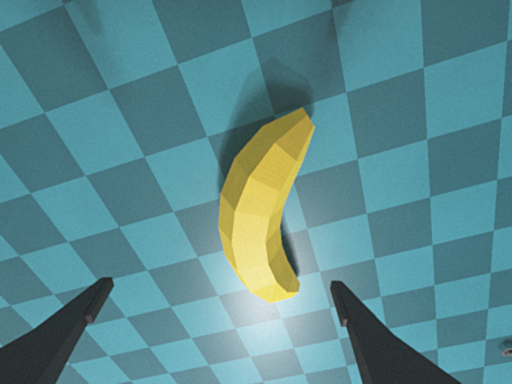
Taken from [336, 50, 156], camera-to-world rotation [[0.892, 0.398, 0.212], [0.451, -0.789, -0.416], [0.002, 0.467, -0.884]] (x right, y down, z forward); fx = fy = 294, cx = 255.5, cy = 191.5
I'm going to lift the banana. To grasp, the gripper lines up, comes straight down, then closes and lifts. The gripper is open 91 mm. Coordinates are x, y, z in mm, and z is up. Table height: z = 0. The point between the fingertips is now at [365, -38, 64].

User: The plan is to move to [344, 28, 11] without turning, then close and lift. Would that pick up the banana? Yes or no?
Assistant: No

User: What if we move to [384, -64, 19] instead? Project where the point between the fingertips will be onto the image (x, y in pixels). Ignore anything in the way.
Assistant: [240, 265]

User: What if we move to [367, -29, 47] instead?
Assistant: [238, 243]

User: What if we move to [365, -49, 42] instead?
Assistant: [218, 264]

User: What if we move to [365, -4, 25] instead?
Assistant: [257, 177]

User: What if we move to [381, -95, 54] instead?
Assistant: [208, 346]

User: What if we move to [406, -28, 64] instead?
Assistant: [317, 298]

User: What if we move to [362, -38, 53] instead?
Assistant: [217, 261]
